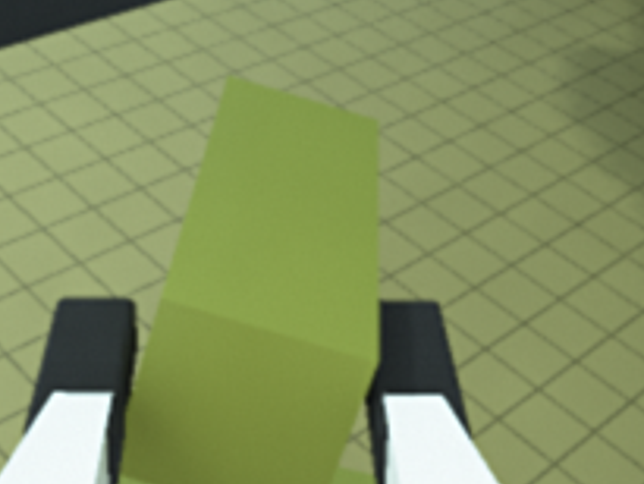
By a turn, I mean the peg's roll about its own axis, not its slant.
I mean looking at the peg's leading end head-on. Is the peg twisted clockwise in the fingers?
No

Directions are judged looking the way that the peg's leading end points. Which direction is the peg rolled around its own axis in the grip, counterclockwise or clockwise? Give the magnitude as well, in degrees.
Clockwise, 15°

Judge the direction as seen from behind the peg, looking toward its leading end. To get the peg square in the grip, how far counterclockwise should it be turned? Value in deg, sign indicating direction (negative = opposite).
15
